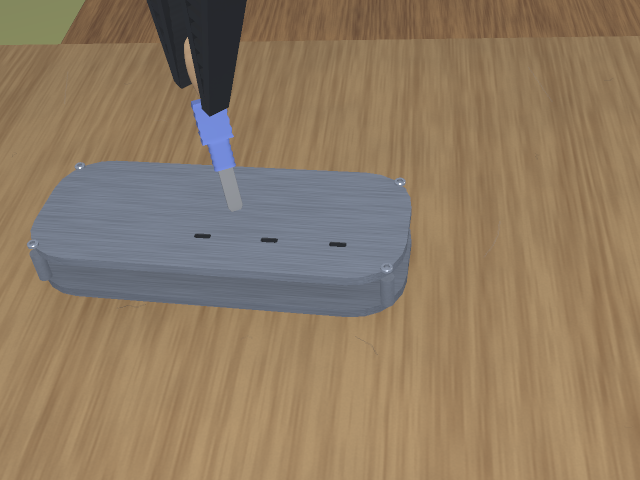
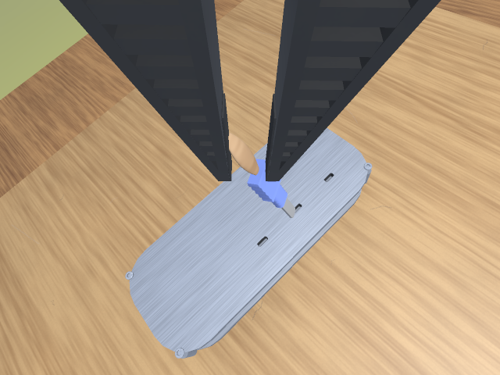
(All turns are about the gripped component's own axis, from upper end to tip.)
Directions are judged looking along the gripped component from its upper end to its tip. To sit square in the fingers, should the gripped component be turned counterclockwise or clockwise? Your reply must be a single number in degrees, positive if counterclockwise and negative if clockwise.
21

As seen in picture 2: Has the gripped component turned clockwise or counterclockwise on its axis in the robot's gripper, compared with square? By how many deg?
Clockwise, 21°
